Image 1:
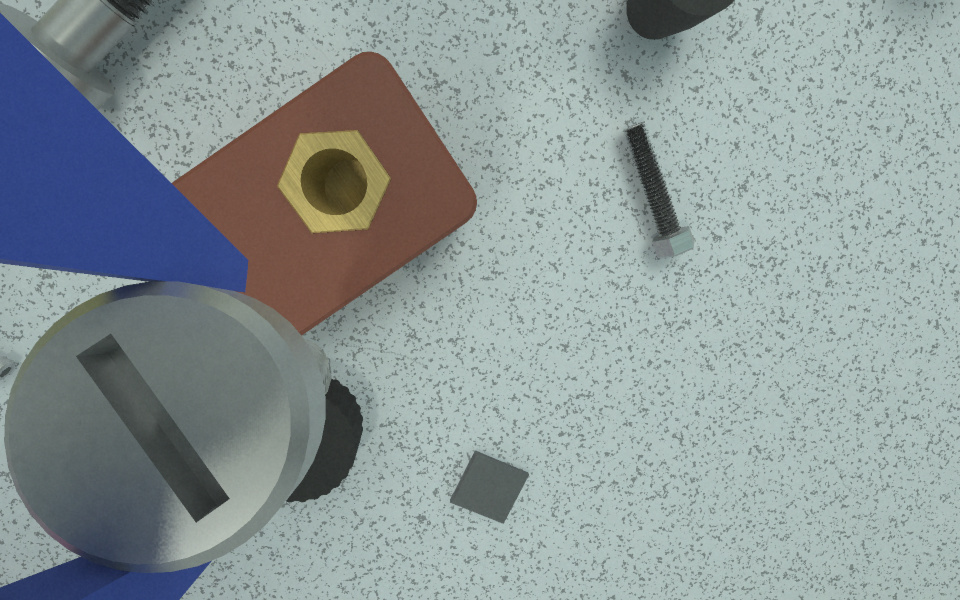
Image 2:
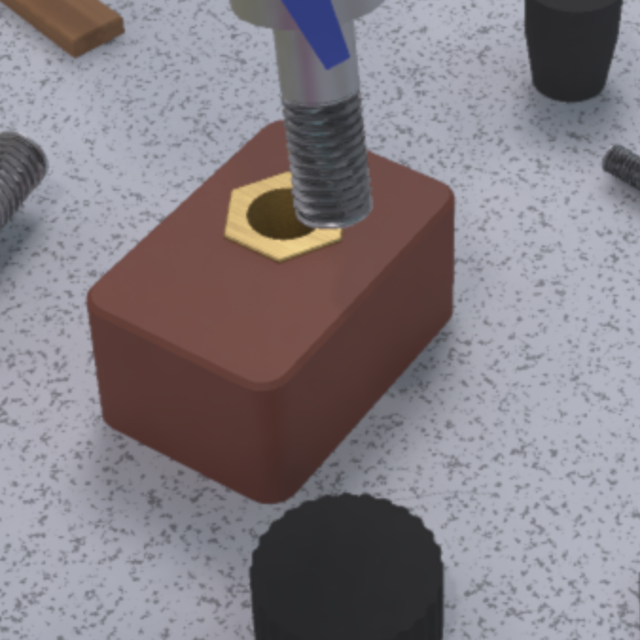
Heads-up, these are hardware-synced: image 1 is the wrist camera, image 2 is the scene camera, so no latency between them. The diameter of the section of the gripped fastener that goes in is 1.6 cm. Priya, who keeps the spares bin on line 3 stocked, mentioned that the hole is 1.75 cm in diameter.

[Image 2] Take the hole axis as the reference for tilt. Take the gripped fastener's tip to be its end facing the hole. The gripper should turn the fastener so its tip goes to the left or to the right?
So the tip goes to the left.
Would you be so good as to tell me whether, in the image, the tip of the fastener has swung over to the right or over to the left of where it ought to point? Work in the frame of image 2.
It has swung 4° over to the right.
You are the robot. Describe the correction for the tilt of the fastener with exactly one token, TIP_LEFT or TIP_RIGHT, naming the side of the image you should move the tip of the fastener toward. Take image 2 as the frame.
TIP_LEFT
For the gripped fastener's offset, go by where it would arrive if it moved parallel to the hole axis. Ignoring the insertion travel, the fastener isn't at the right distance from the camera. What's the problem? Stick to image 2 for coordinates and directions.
It's too close to the camera.
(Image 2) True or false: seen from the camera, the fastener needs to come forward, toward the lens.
False
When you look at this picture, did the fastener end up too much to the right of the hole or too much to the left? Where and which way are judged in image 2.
right
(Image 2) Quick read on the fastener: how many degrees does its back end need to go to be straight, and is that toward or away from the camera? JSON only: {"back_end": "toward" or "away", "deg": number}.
{"back_end": "toward", "deg": 12}
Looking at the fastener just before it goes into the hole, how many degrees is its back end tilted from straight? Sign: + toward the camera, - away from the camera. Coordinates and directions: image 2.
-12°
